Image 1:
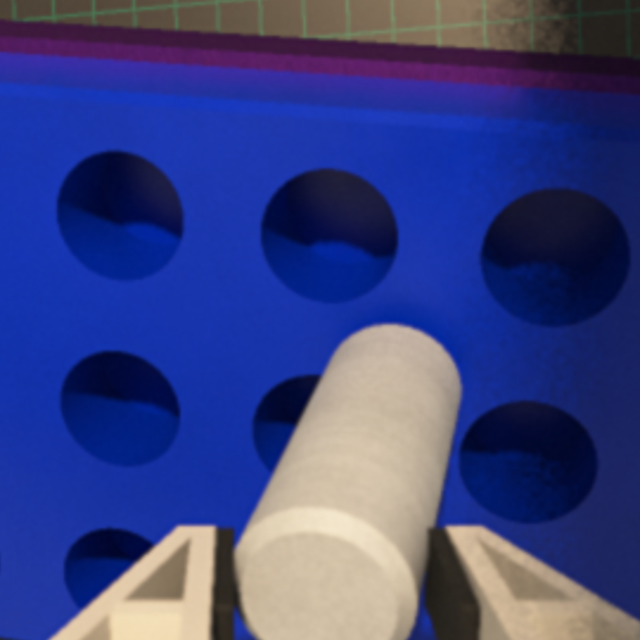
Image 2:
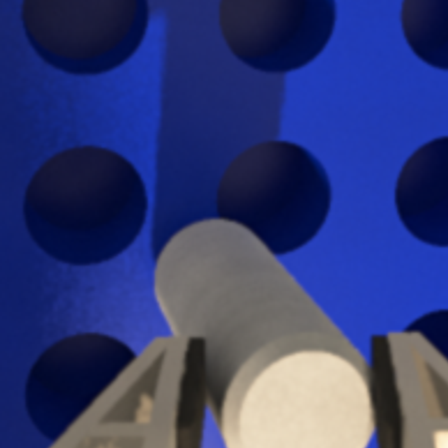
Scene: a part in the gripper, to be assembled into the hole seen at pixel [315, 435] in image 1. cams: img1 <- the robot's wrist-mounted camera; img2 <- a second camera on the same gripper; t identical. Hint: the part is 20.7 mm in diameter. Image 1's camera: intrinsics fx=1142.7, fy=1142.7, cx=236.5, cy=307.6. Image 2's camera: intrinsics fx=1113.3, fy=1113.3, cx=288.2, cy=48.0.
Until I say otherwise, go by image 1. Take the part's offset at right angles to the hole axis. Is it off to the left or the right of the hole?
right

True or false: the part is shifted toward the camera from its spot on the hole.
True

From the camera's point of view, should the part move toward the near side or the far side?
Toward the far side.

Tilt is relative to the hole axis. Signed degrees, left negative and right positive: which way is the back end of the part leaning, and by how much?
-2°

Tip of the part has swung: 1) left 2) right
2

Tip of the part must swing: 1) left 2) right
1
